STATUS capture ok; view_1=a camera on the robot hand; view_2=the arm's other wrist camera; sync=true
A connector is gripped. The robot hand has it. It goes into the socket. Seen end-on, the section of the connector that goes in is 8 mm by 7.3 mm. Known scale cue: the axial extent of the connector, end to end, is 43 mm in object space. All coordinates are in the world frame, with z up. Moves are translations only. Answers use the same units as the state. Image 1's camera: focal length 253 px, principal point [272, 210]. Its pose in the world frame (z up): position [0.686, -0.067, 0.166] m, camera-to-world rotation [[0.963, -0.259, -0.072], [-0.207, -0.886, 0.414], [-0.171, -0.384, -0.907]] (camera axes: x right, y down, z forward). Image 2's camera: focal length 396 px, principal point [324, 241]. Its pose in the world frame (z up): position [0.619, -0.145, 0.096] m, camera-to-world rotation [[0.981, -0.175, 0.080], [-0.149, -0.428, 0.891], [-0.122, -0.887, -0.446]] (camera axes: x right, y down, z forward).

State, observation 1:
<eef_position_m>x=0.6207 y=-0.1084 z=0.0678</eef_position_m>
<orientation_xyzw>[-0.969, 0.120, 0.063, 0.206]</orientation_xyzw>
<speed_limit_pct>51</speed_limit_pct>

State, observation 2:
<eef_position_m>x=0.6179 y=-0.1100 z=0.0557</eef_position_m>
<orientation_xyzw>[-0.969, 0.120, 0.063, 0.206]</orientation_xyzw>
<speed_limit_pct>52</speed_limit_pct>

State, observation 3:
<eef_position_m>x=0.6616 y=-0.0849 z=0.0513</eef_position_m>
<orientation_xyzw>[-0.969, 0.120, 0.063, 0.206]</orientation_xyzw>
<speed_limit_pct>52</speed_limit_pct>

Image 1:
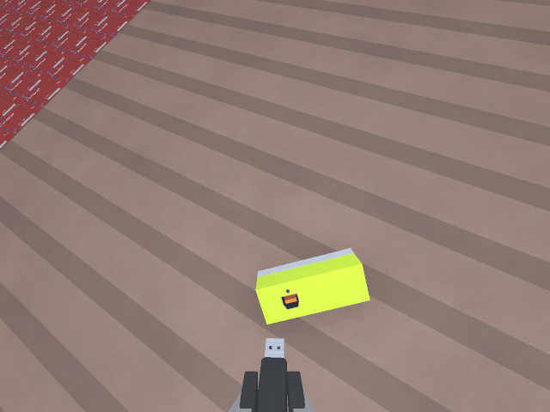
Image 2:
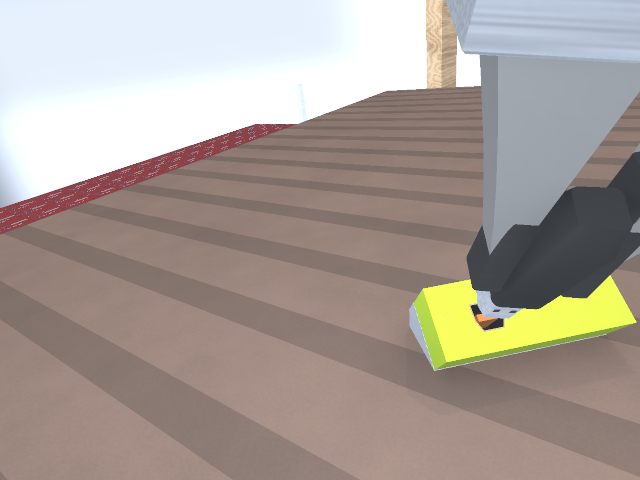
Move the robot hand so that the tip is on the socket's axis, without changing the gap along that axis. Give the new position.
x=0.6713 y=-0.0828 z=0.0529
